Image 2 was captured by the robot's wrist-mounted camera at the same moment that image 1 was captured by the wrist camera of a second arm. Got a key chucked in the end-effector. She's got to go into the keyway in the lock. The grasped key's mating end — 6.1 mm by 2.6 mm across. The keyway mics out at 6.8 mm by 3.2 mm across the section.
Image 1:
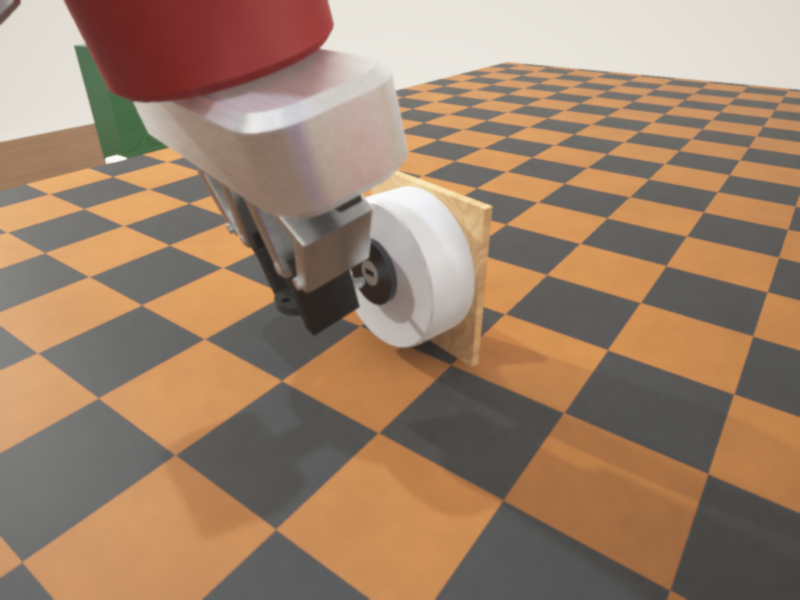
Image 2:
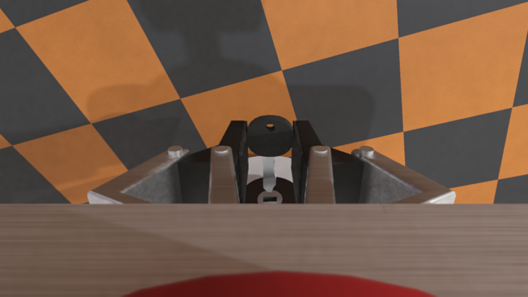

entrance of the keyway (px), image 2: (269, 199)
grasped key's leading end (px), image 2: (269, 190)
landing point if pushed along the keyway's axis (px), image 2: (270, 195)

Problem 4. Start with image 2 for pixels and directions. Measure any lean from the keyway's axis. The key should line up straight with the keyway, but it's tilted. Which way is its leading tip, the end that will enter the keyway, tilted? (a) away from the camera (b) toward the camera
a
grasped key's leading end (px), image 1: (363, 280)
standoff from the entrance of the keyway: 4 mm

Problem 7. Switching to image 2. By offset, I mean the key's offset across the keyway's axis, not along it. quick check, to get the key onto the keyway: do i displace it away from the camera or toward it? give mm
toward the camera, 3 mm

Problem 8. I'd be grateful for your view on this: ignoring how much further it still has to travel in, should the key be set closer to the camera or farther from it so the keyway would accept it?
closer

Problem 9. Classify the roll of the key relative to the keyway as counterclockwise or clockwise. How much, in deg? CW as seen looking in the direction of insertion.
0.7 degrees counterclockwise
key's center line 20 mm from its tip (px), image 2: (269, 160)

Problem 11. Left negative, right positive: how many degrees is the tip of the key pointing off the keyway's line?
-3.2°
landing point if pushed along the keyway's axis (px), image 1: (369, 277)
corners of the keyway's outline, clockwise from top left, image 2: (263, 196), (276, 196), (276, 201), (262, 201)
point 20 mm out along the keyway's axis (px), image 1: (333, 286)
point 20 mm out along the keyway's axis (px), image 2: (267, 168)
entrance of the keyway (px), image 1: (369, 272)
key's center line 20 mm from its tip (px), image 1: (325, 291)

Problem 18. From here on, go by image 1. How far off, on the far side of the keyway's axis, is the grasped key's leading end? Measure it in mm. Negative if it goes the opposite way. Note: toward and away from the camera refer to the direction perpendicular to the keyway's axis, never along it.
2

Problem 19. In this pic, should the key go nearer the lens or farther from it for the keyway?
Nearer

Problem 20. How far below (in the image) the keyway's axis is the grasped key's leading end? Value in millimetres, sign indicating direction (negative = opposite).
2

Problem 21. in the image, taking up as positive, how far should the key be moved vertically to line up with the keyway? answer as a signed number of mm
+2 mm
